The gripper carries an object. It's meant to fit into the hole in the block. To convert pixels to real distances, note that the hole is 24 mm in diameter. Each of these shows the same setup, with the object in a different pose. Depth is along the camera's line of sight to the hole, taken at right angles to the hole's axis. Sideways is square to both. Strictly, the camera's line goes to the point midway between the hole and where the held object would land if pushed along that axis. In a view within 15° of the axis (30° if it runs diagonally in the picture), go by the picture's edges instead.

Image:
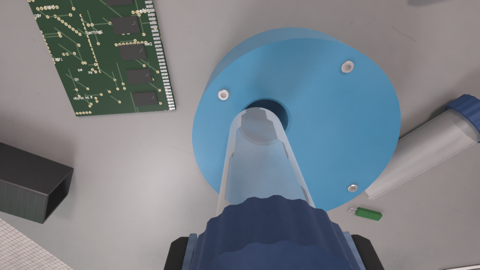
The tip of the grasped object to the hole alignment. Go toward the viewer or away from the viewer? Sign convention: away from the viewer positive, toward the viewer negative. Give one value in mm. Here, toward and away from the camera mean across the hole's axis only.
4
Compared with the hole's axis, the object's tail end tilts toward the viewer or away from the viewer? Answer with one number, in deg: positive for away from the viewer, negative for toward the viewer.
-8
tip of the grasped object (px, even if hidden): (256, 132)
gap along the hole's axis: 16 mm

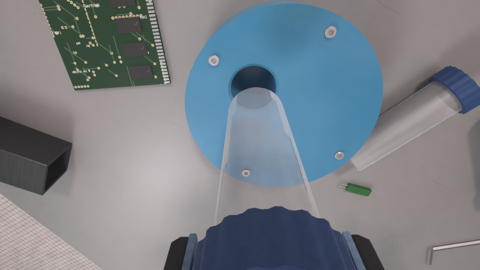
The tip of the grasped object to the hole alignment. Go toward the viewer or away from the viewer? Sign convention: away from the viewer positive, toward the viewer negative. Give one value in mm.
0
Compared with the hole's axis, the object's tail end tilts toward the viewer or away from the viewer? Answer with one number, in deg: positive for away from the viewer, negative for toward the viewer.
0
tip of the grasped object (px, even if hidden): (255, 112)
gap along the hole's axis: 29 mm

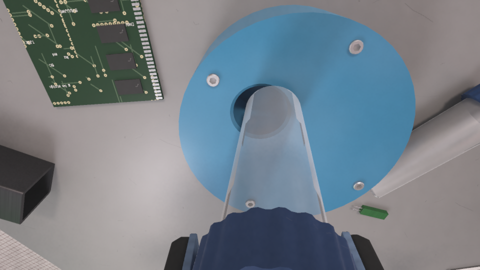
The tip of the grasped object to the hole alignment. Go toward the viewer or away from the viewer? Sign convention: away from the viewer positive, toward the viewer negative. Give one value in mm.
2
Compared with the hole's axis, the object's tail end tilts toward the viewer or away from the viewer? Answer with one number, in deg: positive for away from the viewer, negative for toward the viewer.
-2
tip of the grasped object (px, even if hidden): (272, 111)
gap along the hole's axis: 4 mm

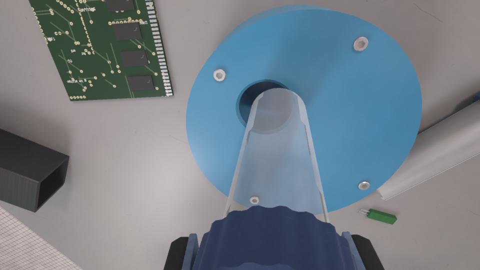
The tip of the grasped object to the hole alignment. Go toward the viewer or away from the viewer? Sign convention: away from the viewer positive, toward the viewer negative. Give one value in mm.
0
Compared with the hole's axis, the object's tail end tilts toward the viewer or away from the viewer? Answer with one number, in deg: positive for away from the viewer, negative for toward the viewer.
-1
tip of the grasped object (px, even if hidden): (277, 113)
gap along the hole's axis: 7 mm

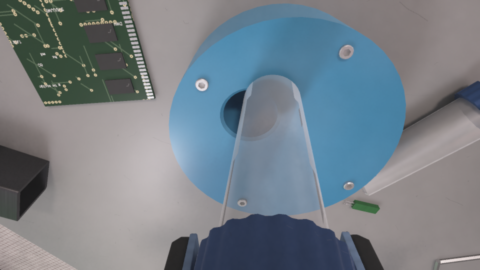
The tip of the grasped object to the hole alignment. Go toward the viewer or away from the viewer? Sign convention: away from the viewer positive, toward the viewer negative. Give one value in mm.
7
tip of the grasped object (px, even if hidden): (272, 100)
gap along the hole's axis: 2 mm

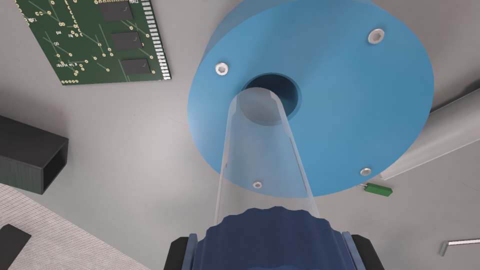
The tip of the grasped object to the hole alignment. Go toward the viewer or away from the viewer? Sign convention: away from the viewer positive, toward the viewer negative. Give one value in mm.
-2
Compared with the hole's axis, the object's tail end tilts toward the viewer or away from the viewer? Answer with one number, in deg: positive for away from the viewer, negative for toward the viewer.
-10
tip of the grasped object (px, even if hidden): (255, 112)
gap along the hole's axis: 4 mm

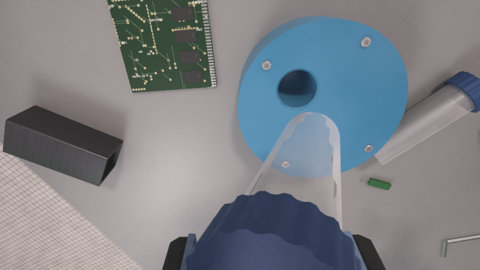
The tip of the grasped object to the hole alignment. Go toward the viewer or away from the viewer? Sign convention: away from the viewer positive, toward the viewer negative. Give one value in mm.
-1
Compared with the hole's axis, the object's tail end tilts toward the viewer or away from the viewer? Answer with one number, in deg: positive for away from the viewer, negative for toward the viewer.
-16
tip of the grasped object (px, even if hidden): (311, 137)
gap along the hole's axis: 56 mm

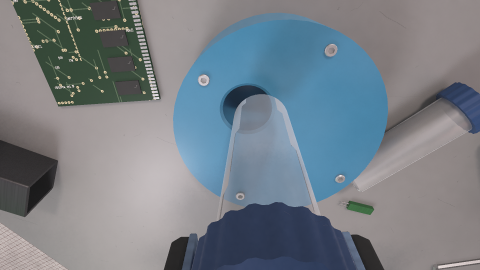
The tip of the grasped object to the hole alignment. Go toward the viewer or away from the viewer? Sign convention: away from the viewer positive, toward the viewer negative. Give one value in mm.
2
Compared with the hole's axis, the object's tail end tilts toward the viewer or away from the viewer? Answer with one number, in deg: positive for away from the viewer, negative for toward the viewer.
-3
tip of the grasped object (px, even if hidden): (260, 119)
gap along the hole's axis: 14 mm
